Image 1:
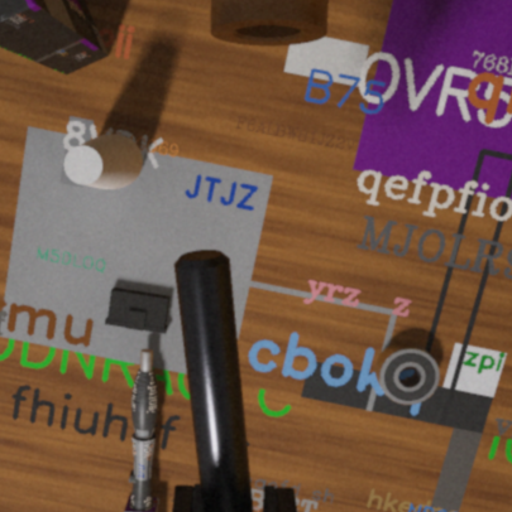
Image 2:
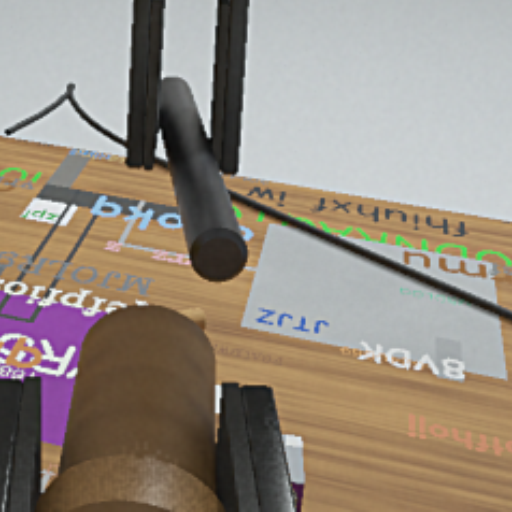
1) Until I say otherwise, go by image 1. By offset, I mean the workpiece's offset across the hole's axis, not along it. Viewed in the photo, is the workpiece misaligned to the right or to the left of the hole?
Left
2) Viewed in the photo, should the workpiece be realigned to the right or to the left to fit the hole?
Right
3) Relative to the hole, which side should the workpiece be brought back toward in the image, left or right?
Right
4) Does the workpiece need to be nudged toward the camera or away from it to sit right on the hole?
Toward it
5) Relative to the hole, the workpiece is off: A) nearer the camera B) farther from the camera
B
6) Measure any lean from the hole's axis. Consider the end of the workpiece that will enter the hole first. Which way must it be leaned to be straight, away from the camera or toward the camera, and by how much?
Away from the camera, 8°
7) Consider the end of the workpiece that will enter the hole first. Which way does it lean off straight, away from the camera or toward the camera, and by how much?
Toward the camera, 8°
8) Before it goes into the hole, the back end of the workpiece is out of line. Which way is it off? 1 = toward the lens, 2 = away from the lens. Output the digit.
2
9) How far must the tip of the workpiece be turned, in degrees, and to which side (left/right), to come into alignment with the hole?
7 degrees, right
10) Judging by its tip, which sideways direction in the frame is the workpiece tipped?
Left
